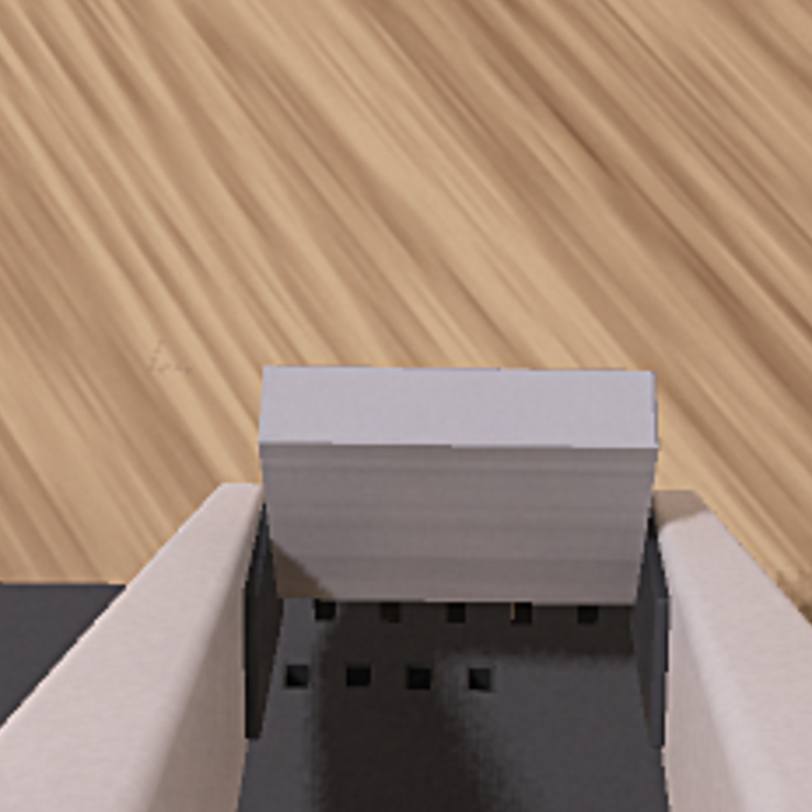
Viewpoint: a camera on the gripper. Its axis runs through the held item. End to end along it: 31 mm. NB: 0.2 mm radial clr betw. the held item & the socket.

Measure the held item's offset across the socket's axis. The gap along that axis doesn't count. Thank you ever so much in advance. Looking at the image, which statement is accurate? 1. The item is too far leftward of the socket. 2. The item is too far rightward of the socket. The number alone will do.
2
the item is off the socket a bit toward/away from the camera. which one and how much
toward, 1 mm
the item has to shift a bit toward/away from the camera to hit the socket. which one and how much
away, 1 mm
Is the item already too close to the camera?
Yes
